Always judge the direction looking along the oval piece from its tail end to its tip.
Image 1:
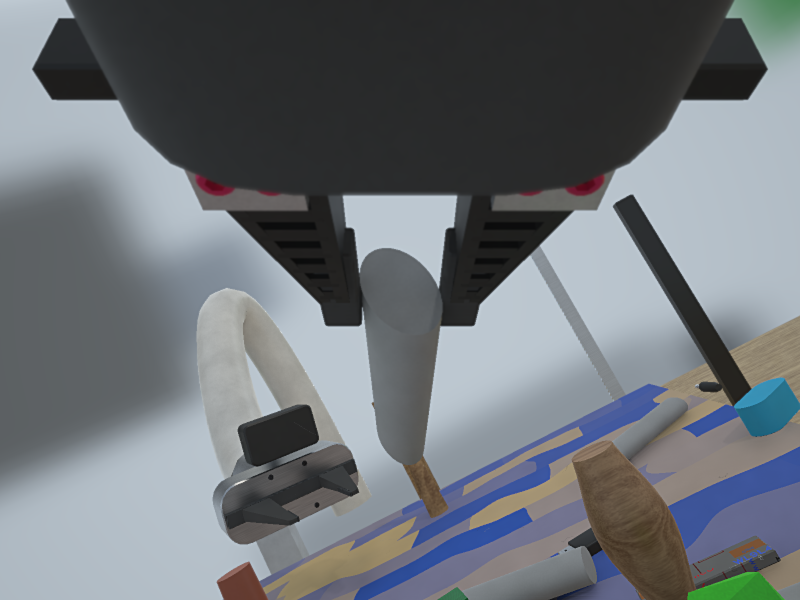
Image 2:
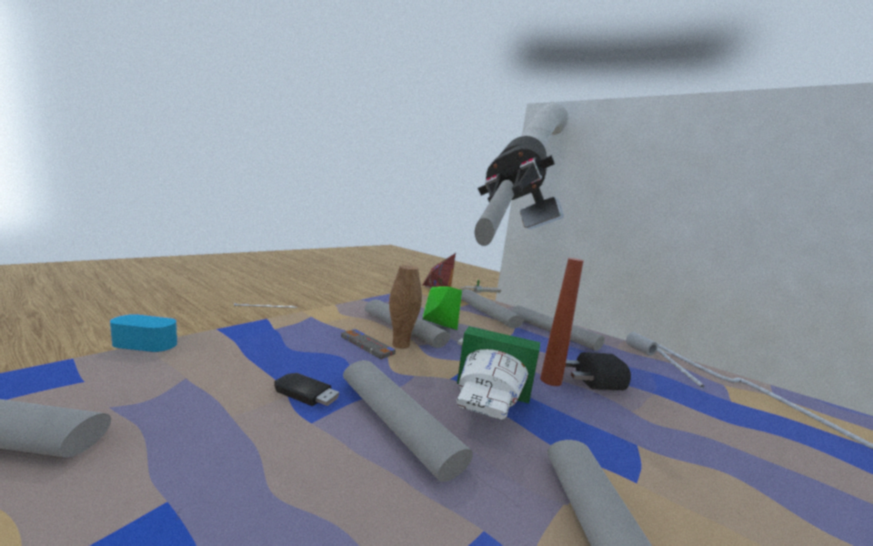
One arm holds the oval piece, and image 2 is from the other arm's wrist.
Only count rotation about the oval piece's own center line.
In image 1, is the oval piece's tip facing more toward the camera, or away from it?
away

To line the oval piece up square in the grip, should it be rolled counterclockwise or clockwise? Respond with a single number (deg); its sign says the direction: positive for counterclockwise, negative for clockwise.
-30

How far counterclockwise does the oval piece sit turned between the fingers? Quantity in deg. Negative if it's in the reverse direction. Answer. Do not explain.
30
